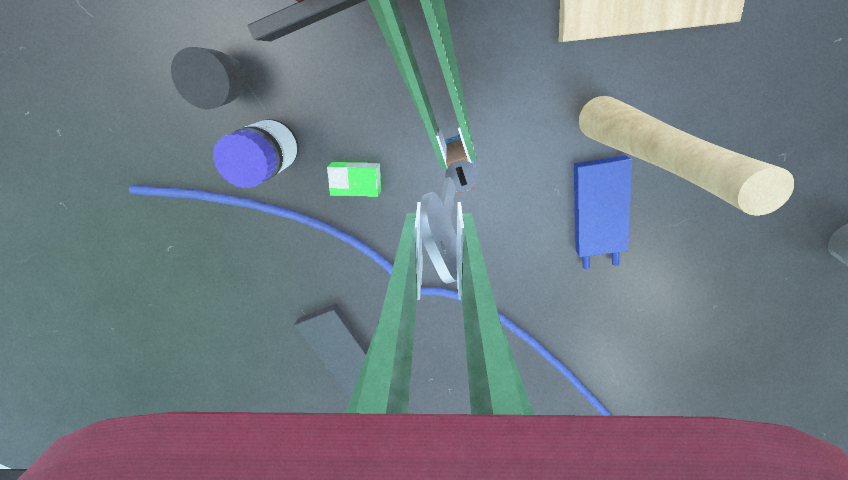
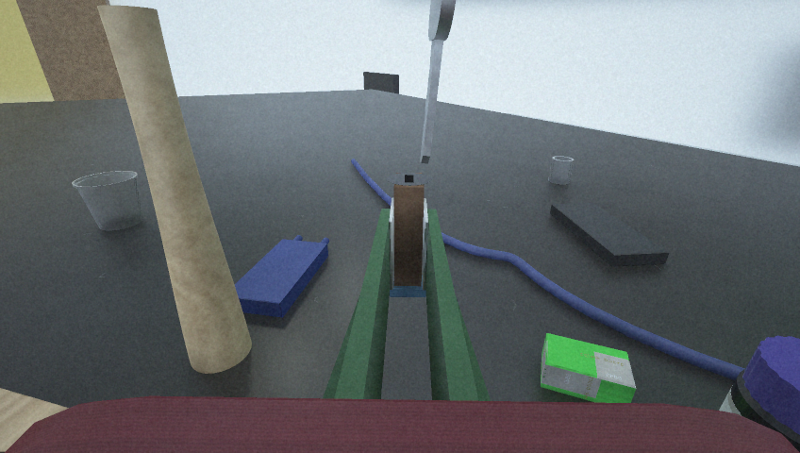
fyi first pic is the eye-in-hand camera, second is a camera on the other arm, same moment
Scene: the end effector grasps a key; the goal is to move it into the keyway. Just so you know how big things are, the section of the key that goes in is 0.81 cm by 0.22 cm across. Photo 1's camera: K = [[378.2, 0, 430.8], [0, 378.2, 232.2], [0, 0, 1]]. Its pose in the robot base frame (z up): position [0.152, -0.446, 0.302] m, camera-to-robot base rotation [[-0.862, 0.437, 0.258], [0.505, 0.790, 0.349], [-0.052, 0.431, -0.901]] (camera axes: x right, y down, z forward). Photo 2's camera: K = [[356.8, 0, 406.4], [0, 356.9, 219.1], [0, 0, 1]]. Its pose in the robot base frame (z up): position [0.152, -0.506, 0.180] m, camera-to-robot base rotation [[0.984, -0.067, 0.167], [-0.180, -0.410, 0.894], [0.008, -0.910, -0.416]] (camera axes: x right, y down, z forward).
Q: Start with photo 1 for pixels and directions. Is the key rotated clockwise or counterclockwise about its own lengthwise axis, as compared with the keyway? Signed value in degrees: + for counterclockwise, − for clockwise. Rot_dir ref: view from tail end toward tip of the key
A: 4
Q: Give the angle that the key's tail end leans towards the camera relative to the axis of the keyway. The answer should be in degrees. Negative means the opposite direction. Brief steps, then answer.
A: If it were straight, the key would be seen about 20° from end-on
It's seen about 21° from end-on
Its tail end leans 21 - 20 = 1° away from the camera, so its tip points towards the camera
Answer: -1
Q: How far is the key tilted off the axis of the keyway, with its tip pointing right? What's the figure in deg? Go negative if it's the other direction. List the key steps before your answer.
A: Tip at (451, 183)
50 mm back along its center line: (439, 242)
If it were straight, that would be at (452, 240)
The difference has a component of 12.9 px left
At about 3.31 px/mm, that's 12.9 / 3.31 = 3.9 mm
Its tail end leans asin(3.9 / 50) = 4° that way, so its tip points right
Answer: 4
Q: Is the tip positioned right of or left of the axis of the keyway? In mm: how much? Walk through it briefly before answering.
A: Tip at (451, 183), keyway at (461, 176)
Gap along the axis ≈ 5.2 mm
Pushed straight in, it lands at (451, 179)
Its miss has a component of 10.0 px left
Scale that way ≈ 2.33 px/mm
Offset = 10.0 / 2.33 = 4.3 mm
Answer: 4.3 mm left
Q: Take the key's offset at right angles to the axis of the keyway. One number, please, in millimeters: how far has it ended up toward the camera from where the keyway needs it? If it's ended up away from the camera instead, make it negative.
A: -1.3 mm
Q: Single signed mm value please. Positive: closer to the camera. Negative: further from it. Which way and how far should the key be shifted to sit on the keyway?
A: 1.3
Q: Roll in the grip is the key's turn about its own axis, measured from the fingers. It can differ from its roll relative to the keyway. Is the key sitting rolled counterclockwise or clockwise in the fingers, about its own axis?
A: Counterclockwise
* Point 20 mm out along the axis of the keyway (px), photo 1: (462, 193)
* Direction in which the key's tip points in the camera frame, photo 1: [0.12, -0.47, 0.87]
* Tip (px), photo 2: (424, 162)
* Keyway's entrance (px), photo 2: (409, 178)
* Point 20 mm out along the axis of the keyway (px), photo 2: (410, 112)
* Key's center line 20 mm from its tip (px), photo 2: (431, 93)
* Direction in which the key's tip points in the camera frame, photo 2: [-0.09, 0.91, 0.40]
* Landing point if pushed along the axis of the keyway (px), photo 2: (423, 178)
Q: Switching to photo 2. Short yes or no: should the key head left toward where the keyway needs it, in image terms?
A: Yes
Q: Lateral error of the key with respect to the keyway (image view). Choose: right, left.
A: Right
